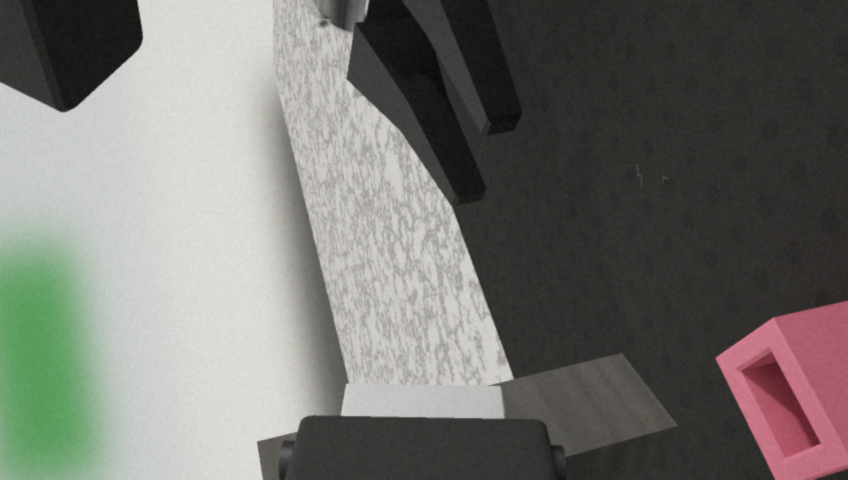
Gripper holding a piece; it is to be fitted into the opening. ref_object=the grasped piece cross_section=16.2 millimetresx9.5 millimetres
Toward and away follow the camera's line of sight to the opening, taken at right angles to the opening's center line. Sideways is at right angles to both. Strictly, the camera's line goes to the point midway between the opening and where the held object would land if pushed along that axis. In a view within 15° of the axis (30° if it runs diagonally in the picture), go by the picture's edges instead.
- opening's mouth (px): (775, 405)
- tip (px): (643, 407)
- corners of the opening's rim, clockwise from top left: (737, 371), (769, 351), (818, 444), (781, 459)
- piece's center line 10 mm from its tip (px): (588, 422)
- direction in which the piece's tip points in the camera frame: [0.95, -0.17, 0.25]
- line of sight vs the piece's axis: 62°
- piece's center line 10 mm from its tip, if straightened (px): (589, 421)
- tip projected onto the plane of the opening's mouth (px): (785, 371)

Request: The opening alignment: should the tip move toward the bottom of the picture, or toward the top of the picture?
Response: down

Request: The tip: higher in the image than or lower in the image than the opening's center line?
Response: higher

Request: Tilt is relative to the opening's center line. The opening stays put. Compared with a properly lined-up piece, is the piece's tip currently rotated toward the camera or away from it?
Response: The tip is rotated 2° toward the camera.

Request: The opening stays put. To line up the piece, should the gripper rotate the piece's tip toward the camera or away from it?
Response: Rotate the tip 2° away from the camera.

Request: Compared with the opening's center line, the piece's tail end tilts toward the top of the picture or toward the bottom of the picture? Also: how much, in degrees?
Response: 0°

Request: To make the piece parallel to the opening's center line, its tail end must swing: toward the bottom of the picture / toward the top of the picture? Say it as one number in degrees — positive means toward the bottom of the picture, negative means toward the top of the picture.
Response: 0

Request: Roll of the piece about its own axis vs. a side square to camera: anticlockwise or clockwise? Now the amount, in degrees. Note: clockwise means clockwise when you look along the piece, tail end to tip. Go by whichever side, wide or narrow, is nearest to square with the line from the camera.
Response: 36° anticlockwise

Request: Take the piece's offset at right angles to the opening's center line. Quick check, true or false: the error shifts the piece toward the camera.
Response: True

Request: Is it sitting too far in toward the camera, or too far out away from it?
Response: Too far in toward the camera

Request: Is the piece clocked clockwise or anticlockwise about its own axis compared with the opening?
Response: anticlockwise

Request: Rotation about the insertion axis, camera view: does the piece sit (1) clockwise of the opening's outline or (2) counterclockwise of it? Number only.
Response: 2
